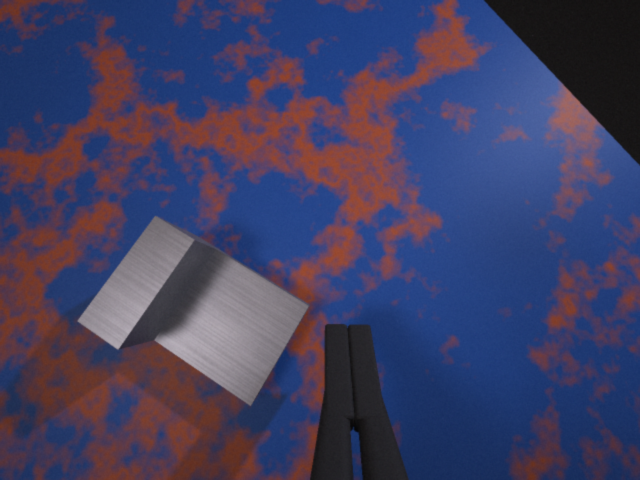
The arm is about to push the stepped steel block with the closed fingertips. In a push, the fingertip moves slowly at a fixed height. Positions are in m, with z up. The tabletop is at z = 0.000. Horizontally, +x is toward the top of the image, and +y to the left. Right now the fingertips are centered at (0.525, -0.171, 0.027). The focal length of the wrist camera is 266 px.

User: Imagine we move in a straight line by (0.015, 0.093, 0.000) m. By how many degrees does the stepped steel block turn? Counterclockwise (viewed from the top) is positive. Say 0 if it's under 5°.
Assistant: 0

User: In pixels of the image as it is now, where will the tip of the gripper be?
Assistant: (131, 294)
